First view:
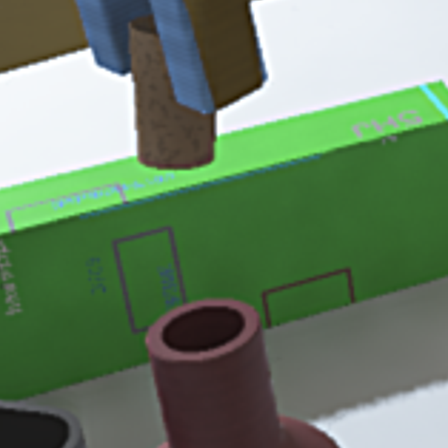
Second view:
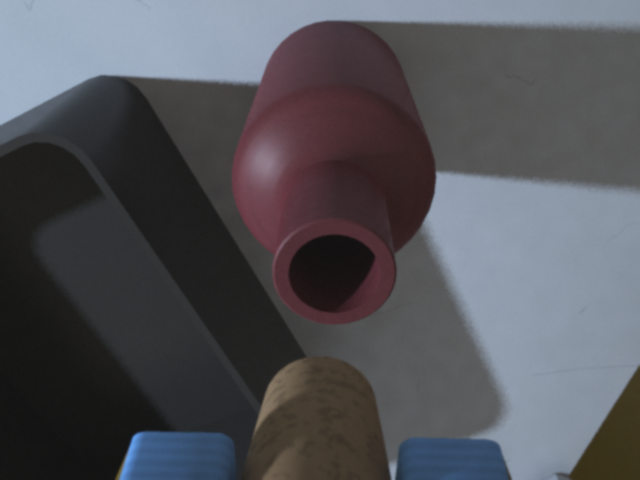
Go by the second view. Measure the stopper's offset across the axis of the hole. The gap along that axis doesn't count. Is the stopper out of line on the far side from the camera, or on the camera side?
On the camera side, 3 mm.
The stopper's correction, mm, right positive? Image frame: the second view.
2 mm
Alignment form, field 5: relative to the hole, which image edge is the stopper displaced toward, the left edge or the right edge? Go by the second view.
Left edge
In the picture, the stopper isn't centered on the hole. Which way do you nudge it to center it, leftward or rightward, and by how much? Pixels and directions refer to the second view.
Rightward, 2 mm
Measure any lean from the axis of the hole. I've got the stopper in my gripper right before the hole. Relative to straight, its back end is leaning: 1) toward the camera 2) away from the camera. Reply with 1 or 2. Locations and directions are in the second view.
1
